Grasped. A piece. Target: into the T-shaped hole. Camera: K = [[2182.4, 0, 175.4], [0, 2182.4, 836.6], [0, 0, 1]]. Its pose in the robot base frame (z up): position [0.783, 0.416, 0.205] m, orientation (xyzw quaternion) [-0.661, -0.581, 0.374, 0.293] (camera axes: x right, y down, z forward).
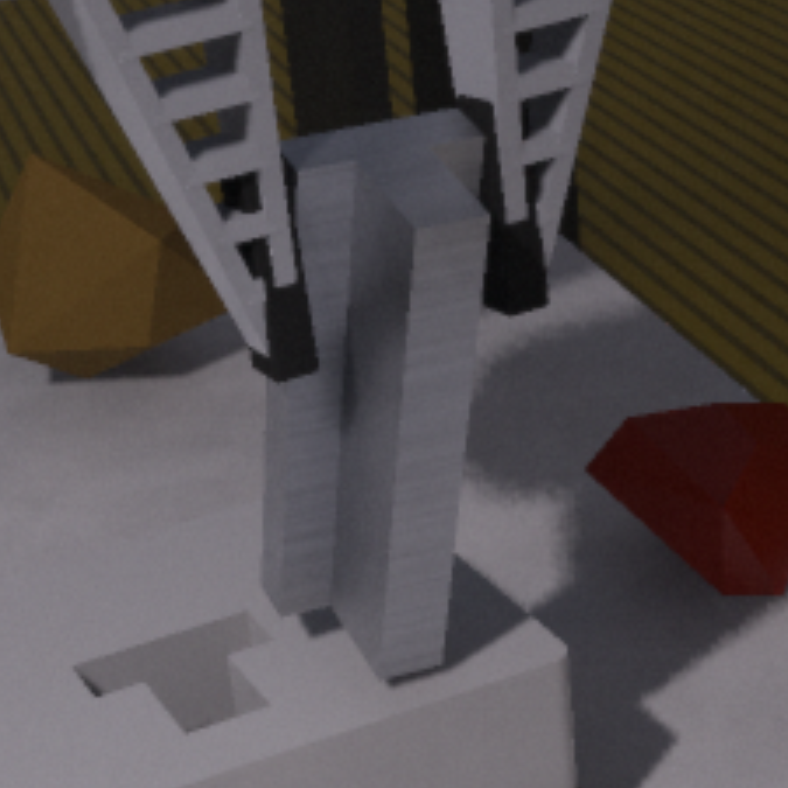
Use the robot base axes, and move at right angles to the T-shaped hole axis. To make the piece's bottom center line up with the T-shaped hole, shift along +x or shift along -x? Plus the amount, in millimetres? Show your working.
Move right ≈ -32.8 mm, along [0.02, 1.00, 0.00]
Move farther from the camera ≈ 1.1 mm, along [-1.00, 0.02, 0.00]
x: -32.8 × 0.02 + 1.1 × -1.0 = -1.8 mm
=> -x, 1.8 mm
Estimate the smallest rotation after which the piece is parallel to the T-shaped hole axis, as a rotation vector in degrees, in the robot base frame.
[8, -12, 0]
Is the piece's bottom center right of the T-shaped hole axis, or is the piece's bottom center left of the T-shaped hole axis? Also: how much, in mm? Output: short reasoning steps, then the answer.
Bottom at (374, 618), T-shaped hole at (192, 677)
Gap along the axis ≈ 6.8 mm
Pushed straight in, it lands at (378, 652)
Its miss has a component of 187.1 px right
Scale that way ≈ 5.7 px/mm
Offset = 187.1 / 5.7 = 32.8 mm
=> right, 32.8 mm
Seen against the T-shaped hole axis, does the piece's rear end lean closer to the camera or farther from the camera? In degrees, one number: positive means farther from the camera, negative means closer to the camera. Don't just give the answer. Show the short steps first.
If it were straight, the piece would be seen about 62° from end-on
It's seen about 50° from end-on
Its rear end leans 62 - 50 = 12° closer to the camera, so its bottom points farther from the camera
=> -12
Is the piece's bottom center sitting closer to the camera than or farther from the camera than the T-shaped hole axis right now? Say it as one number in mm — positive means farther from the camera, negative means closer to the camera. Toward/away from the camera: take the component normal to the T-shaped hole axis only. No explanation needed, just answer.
-1.1
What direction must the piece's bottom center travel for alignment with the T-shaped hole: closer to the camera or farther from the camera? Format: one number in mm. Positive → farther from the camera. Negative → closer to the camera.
1.1
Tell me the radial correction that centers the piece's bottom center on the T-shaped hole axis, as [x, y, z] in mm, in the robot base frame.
[-1.6, -32.8, 0.0]
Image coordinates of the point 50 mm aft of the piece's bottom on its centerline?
(393, 373)
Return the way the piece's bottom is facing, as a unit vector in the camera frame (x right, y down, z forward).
[0.01, 0.70, 0.71]
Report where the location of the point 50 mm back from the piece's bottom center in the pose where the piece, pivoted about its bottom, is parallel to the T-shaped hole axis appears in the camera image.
(341, 346)
